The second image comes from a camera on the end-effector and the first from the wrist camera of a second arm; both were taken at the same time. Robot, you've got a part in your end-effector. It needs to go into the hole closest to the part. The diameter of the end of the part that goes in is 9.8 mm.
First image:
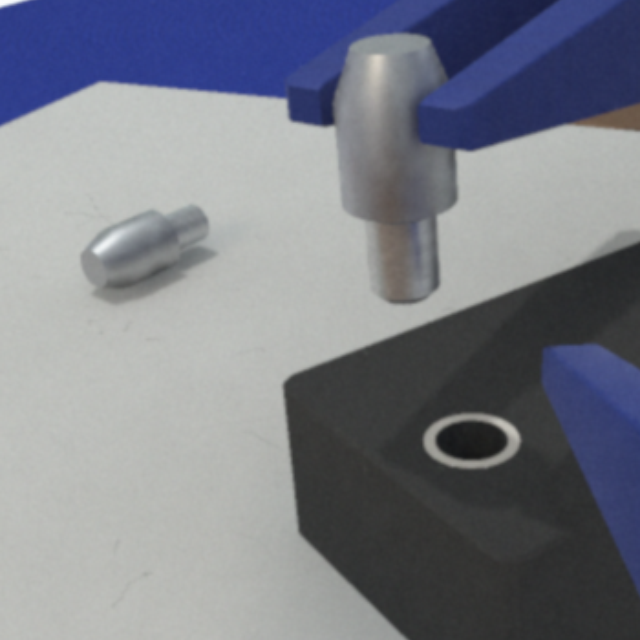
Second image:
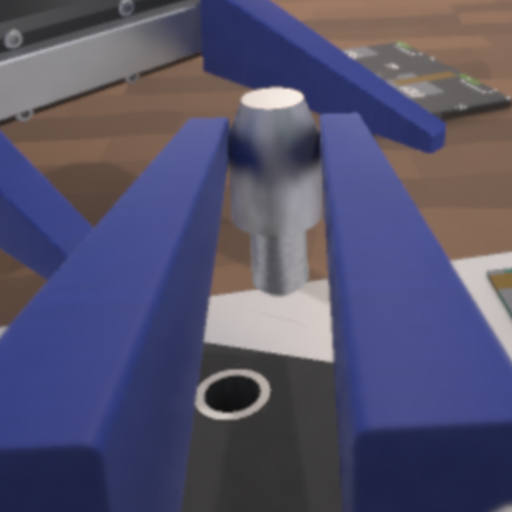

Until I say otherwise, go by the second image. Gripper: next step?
Shift the part 9.8 mm left. Then guide it straight in.
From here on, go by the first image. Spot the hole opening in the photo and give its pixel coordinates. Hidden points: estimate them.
(471, 440)
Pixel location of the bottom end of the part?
(405, 293)
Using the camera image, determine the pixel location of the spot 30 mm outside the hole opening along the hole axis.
(466, 248)
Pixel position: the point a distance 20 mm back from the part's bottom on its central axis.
(397, 157)
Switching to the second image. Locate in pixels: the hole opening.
(232, 393)
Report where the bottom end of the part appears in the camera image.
(280, 286)
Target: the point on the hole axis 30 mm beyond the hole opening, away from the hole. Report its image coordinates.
(220, 246)
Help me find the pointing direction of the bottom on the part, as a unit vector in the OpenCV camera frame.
[0.02, 0.96, 0.29]
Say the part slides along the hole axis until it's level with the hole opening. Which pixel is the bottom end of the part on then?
(286, 387)
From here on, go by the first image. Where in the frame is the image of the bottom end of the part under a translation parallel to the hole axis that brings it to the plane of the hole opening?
(412, 422)
